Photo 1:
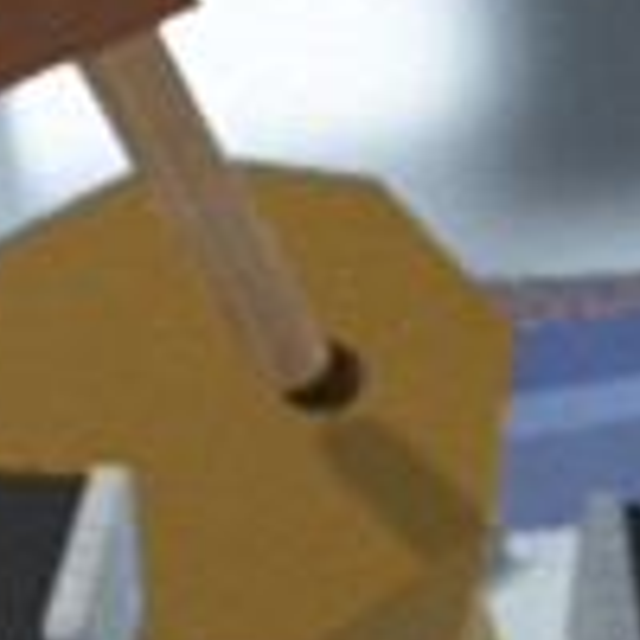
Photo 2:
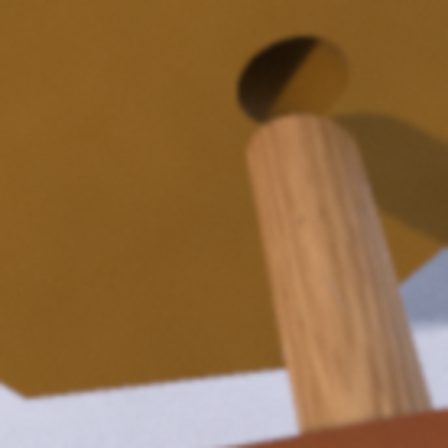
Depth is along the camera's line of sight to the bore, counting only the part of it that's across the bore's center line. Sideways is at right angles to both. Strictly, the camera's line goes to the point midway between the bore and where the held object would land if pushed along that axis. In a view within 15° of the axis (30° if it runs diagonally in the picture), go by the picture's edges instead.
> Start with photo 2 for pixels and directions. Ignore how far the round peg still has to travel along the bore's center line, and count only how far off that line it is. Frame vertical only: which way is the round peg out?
Toward the bottom
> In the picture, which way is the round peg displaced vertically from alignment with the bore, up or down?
Down
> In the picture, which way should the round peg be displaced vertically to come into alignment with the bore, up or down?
Up
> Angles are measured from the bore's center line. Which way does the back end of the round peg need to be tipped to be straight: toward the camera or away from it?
The back end needs to be tipped away from the camera.
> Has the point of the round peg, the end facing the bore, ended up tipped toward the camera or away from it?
Away from it
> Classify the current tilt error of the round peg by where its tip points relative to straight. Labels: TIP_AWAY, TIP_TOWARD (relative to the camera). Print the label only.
TIP_AWAY
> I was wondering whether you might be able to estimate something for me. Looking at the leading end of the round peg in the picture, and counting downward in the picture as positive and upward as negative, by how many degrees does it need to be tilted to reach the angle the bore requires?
+14°
